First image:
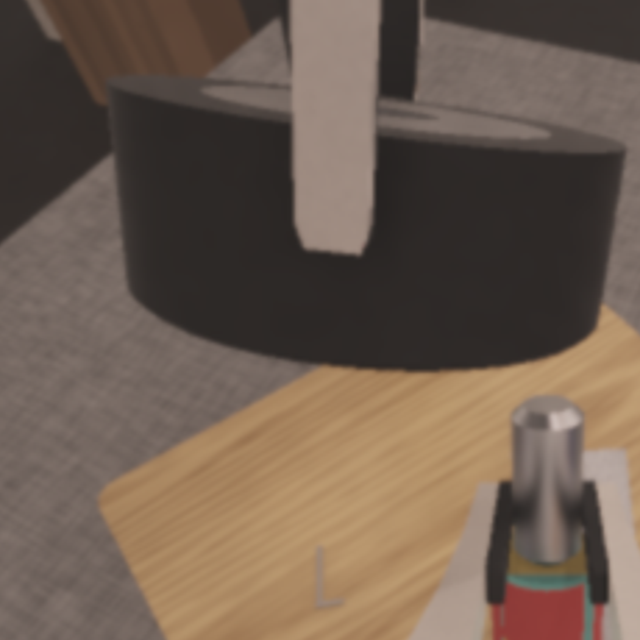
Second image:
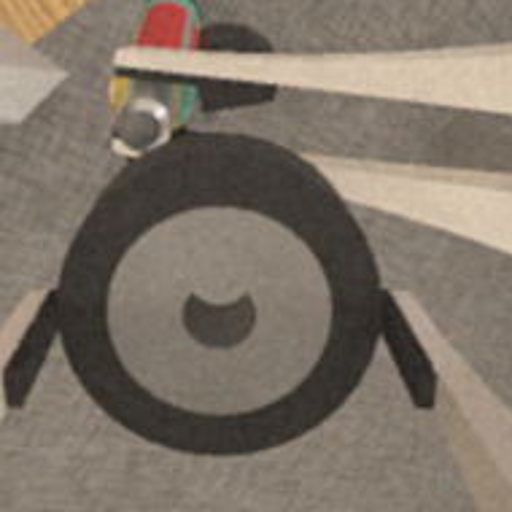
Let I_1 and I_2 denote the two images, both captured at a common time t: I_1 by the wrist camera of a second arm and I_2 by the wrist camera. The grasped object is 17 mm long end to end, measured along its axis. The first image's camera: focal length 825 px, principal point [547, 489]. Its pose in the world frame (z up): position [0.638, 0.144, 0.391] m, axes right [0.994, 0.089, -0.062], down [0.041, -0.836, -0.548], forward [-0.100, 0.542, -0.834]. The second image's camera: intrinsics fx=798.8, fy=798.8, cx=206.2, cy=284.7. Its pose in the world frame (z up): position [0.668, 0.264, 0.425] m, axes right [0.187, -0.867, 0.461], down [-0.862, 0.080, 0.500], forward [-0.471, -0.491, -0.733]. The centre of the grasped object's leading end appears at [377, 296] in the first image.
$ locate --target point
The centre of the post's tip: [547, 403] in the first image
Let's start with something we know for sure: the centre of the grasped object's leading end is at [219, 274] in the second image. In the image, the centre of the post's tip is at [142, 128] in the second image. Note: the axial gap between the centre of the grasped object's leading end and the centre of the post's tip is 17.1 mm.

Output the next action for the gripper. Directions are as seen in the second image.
Swing the grasped object's tail end 7° farther from the camera, pivoting on its leading end. Move the grasped object 14.1 mm left and 16.4 mm closer to the camera. Then push it straight on.
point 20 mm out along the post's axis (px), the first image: [547, 236]
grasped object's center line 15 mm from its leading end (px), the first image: [383, 131]
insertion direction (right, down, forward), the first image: [0.00, 0.88, 0.48]
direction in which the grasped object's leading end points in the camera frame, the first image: [-0.13, 0.88, 0.45]
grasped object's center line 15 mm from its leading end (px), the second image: [219, 311]
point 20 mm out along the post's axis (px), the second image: [132, 170]
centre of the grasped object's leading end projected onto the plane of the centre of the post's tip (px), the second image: [218, 229]
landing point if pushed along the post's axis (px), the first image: [392, 453]
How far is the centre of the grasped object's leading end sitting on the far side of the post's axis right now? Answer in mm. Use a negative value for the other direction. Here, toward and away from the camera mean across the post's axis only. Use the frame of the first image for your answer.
-12.1
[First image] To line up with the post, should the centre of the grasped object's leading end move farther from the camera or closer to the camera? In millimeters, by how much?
farther, 12.1 mm
